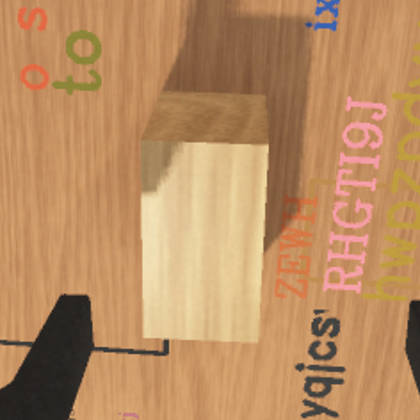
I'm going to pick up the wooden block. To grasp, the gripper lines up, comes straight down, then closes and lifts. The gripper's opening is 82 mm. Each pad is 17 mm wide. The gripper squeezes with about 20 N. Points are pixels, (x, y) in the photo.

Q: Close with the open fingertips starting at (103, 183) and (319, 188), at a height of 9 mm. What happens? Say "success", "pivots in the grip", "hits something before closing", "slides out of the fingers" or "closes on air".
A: success
